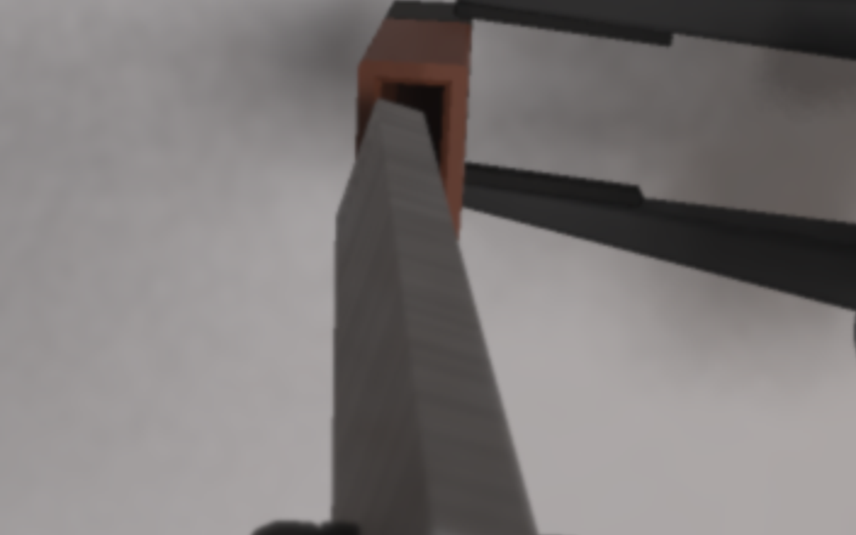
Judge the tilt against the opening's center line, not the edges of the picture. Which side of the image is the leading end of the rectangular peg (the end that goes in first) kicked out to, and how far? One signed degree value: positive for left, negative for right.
7.6°
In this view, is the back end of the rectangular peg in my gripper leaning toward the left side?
No
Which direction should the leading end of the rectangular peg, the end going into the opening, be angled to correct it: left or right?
right
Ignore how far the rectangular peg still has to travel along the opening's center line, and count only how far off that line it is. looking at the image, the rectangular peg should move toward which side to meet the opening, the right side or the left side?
the right side
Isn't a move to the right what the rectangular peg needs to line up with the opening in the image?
Yes
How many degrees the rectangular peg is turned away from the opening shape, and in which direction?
16.9° clockwise
